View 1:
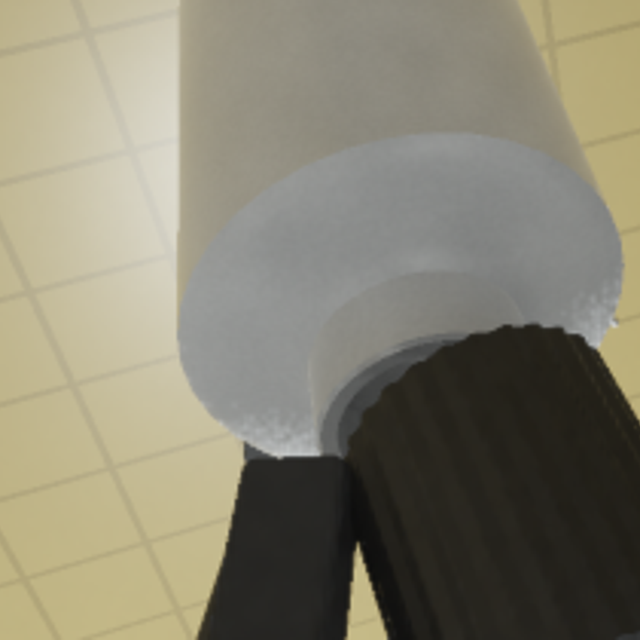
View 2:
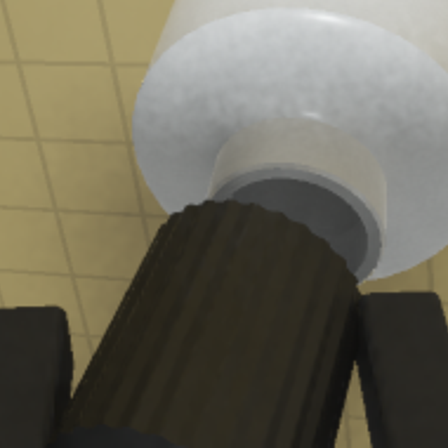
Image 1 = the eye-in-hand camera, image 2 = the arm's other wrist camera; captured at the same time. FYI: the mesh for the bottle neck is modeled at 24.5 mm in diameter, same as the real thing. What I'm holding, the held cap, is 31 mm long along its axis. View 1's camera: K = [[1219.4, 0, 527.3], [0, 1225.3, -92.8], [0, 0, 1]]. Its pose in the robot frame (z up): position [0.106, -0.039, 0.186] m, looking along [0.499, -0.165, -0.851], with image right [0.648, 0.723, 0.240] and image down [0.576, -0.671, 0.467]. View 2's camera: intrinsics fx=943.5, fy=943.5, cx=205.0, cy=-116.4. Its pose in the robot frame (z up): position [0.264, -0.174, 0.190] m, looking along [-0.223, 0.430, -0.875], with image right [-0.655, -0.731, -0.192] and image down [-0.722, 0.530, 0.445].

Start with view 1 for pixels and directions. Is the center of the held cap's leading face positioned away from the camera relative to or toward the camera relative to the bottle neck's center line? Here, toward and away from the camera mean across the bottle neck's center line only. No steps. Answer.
Toward
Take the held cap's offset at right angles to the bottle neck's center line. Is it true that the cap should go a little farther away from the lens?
Yes
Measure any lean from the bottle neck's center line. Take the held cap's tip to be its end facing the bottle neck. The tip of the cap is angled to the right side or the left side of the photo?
It is angled to the left side.
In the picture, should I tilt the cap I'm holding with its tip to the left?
No
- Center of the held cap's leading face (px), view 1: (479, 435)
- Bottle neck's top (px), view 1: (432, 421)
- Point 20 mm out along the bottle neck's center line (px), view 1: (470, 602)
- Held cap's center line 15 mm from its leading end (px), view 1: (538, 566)
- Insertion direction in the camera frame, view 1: [-0.24, -0.47, 0.85]
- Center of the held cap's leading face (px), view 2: (255, 285)
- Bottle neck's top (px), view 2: (291, 235)
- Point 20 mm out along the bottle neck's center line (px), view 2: (272, 370)
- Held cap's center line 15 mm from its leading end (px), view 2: (217, 386)
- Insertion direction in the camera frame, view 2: [0.19, -0.45, 0.87]
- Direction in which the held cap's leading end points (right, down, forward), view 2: [0.34, -0.43, 0.84]
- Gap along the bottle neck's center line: 0.0057 m
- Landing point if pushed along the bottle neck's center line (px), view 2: (261, 251)
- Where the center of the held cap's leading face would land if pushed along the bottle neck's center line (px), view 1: (468, 389)
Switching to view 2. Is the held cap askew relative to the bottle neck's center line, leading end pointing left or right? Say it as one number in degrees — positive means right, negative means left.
+8.8
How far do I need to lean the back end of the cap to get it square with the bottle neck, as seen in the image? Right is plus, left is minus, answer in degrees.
8.8°
